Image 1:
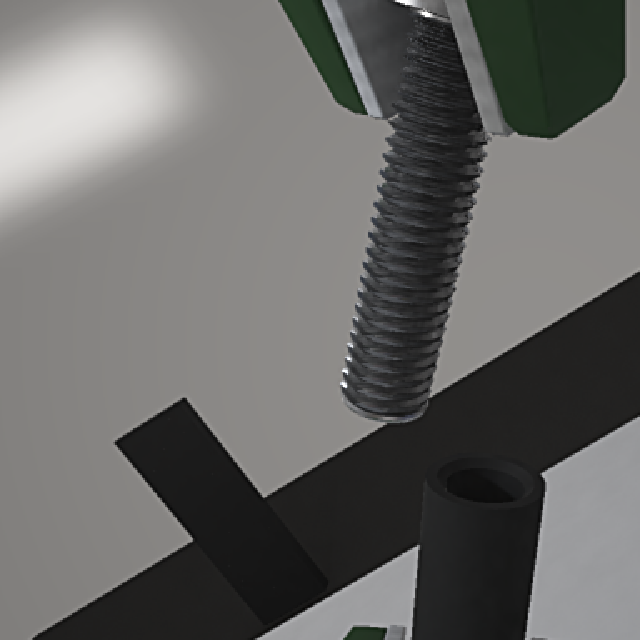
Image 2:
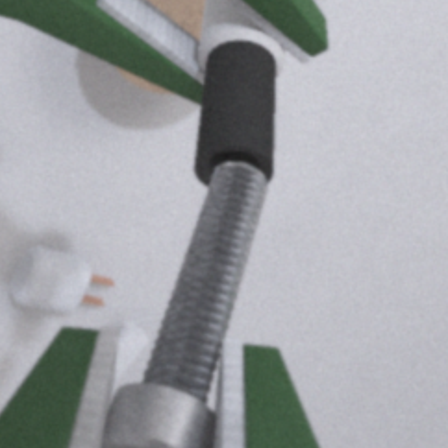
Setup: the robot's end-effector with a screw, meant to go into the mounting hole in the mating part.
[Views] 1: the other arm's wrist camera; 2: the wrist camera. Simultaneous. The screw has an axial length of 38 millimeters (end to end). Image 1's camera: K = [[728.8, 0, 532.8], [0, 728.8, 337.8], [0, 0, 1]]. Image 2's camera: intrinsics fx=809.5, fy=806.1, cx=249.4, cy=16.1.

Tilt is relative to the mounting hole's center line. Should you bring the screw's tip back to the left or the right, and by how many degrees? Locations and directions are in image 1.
The right, 8°
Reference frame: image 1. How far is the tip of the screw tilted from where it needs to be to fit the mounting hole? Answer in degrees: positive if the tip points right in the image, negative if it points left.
-8°
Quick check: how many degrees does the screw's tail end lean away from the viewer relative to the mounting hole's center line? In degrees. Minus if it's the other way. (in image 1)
-9
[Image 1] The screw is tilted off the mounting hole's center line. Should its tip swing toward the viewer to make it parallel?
Yes
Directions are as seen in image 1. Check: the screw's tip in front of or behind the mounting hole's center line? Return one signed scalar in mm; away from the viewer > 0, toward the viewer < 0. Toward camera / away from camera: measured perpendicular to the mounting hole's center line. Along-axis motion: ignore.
-8
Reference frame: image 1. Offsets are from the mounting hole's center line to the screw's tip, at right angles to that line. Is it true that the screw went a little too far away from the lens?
No
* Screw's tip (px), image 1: (383, 400)
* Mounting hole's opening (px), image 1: (486, 478)
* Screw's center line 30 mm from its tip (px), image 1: (456, 53)
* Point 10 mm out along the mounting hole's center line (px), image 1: (495, 390)
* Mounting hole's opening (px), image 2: (233, 170)
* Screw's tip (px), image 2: (241, 179)
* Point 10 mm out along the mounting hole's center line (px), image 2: (229, 224)
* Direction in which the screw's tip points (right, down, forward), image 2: [0.24, -0.64, 0.73]
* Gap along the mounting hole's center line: 11 mm
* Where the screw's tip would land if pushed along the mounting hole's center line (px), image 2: (245, 117)
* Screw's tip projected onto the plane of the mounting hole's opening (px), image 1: (376, 512)
